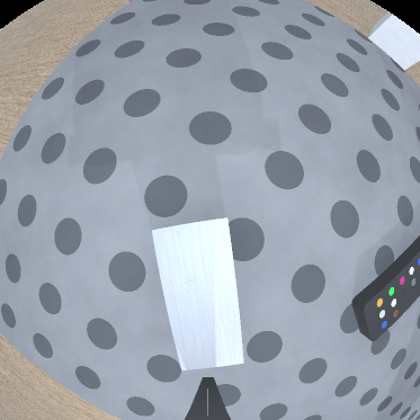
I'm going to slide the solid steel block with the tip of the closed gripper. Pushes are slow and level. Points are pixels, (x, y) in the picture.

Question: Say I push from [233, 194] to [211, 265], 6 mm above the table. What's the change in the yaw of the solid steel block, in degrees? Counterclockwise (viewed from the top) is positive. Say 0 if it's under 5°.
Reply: 0
